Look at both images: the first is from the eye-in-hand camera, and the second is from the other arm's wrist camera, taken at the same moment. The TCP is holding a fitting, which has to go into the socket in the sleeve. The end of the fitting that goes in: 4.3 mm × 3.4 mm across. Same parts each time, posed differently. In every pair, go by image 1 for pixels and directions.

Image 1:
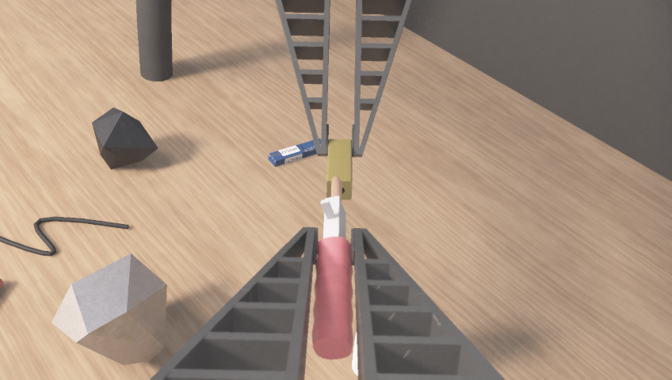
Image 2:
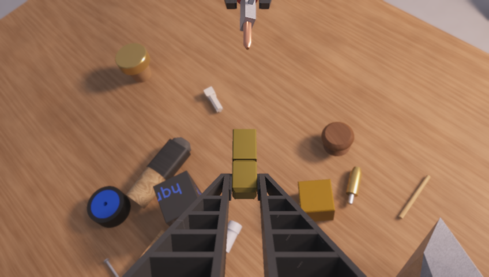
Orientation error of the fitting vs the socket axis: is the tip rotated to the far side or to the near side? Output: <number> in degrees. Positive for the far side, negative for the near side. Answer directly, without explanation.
0.0
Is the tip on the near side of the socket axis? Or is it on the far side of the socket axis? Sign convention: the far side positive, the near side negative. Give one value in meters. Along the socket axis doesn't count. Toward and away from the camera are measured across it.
-0.032
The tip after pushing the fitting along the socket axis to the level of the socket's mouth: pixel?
(337, 133)

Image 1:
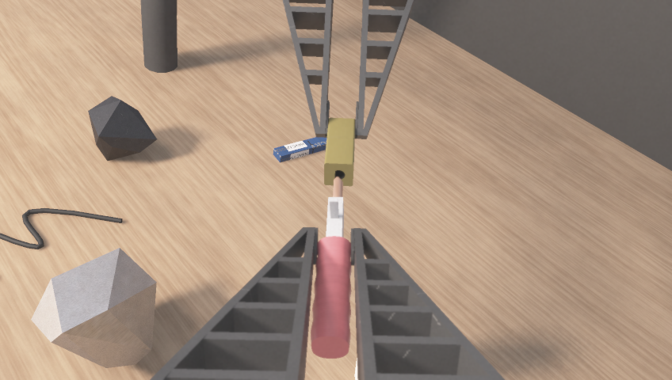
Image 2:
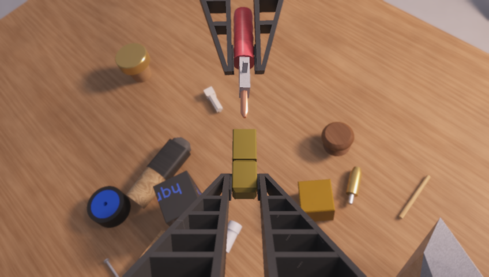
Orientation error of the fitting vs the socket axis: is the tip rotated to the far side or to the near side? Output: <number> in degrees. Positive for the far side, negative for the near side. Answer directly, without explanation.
0.1
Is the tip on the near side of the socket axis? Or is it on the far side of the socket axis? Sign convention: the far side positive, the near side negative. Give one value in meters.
-0.005
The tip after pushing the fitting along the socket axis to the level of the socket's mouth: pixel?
(338, 166)

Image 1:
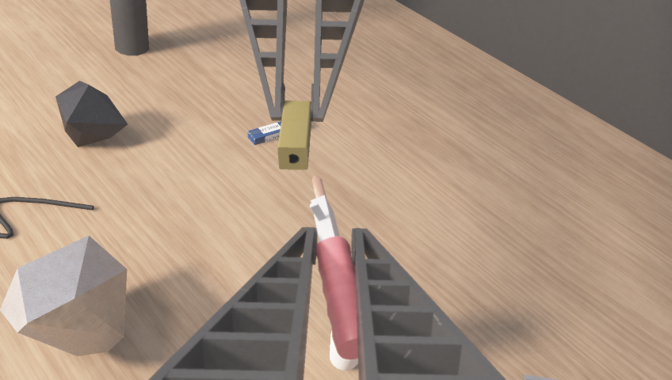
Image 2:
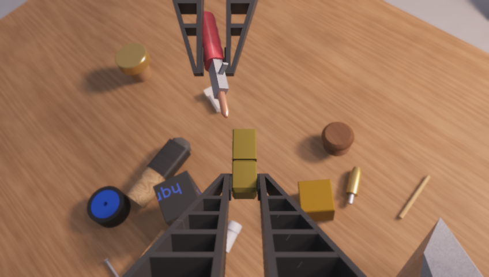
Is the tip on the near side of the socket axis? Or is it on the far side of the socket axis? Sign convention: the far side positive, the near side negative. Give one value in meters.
-0.001
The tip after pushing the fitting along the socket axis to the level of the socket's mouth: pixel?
(316, 158)

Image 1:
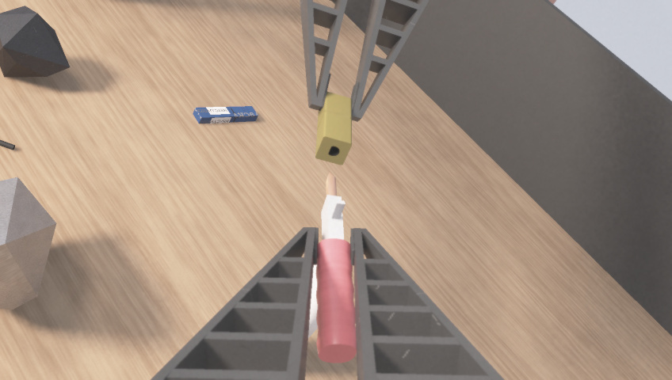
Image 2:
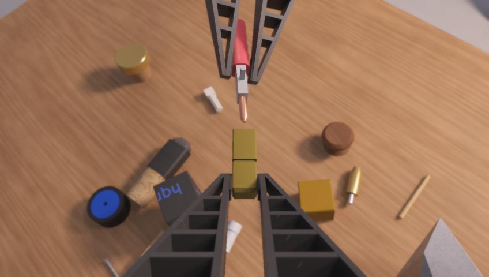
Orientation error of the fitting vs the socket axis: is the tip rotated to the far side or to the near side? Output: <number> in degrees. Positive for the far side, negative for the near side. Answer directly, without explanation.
-3.5
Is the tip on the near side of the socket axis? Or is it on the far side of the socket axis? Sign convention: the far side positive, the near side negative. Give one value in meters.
0.003
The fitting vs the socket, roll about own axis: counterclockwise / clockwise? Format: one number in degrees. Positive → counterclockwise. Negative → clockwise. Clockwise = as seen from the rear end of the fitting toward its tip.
5.4
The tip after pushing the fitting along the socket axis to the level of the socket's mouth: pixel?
(330, 157)

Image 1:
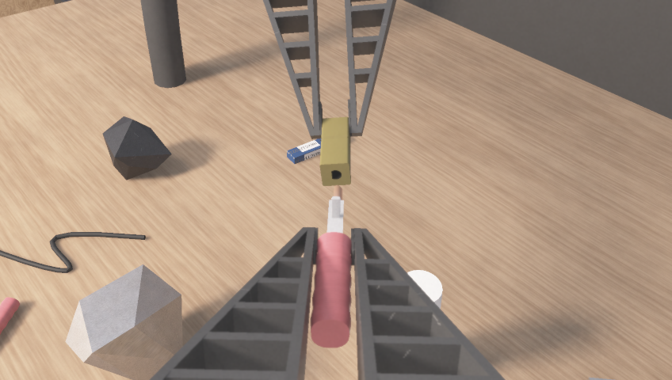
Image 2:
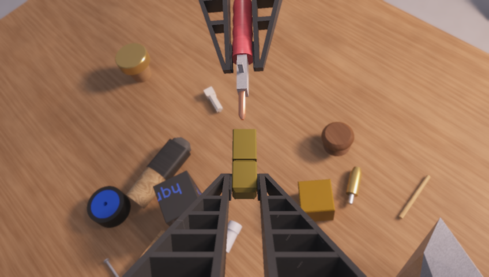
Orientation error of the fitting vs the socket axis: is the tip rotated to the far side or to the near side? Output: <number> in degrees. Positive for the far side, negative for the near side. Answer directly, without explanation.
8.8
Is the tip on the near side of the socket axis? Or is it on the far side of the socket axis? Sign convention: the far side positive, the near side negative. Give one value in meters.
-0.001
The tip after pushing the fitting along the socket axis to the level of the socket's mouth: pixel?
(337, 172)
